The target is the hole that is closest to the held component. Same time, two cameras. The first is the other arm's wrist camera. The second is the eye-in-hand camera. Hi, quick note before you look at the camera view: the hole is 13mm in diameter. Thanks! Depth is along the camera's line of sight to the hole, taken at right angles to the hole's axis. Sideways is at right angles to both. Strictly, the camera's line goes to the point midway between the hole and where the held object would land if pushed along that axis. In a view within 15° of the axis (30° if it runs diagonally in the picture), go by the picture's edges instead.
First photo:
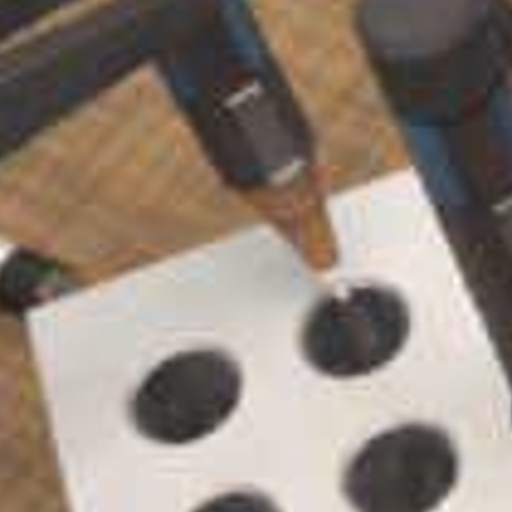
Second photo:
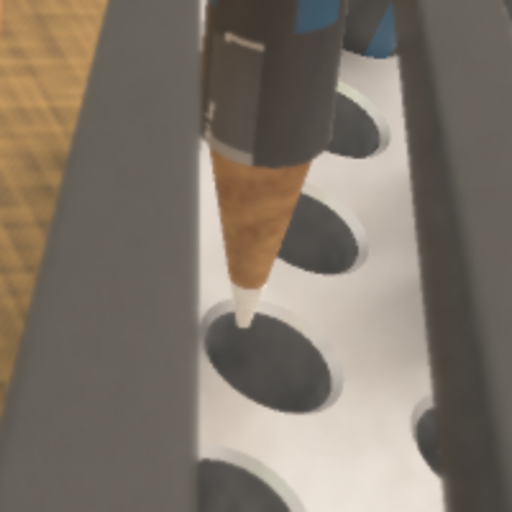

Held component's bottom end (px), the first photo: (344, 296)
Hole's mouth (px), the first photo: (354, 327)
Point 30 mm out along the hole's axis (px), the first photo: (283, 190)
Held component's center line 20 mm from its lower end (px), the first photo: (279, 178)
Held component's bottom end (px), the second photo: (243, 323)
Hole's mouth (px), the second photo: (271, 354)
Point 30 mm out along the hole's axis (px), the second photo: (392, 119)
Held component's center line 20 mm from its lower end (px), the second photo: (260, 158)
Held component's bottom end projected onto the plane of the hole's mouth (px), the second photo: (236, 336)
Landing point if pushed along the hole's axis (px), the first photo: (348, 304)

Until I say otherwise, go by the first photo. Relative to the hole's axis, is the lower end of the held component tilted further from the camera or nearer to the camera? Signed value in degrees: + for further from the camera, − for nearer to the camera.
-16

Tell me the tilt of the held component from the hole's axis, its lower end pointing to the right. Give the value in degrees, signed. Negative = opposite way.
1

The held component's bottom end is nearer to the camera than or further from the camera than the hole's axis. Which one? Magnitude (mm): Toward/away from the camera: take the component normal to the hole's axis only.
3.6 mm further
